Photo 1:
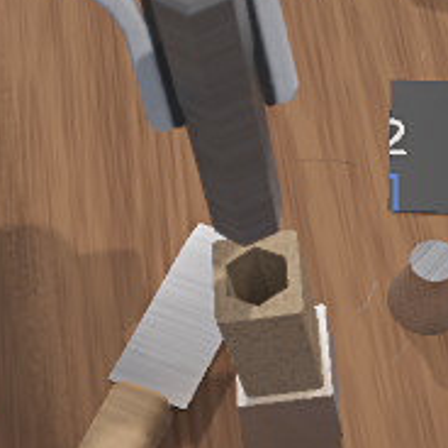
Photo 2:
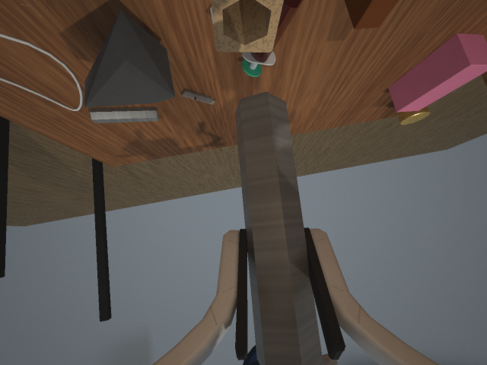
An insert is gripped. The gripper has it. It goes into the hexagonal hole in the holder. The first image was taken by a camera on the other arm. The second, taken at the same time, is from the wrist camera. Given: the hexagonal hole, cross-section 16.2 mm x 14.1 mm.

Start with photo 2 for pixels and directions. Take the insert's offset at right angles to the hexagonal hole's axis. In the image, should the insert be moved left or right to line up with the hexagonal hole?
Left

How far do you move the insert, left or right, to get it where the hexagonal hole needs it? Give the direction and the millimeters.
2.4 mm left

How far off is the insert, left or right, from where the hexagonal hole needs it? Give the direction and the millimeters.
2.4 mm right

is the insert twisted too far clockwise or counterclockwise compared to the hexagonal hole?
clockwise

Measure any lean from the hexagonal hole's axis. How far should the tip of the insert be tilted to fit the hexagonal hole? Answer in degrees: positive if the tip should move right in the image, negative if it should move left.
+3°

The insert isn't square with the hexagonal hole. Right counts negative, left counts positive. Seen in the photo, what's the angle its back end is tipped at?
-3°

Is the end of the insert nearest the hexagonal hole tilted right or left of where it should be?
left

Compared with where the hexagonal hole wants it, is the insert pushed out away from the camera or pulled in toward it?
Pushed out

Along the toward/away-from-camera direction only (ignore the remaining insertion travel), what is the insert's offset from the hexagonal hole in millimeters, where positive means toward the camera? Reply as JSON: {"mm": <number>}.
{"mm": -3.3}
